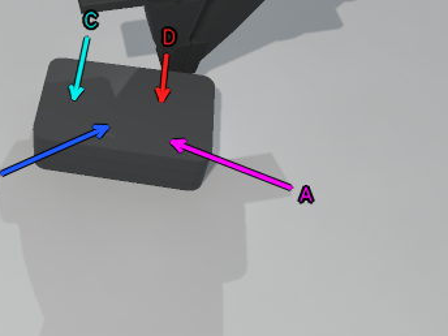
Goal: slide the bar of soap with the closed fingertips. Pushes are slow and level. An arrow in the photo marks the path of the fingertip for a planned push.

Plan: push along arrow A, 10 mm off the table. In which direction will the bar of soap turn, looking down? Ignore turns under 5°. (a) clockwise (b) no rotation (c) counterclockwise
b
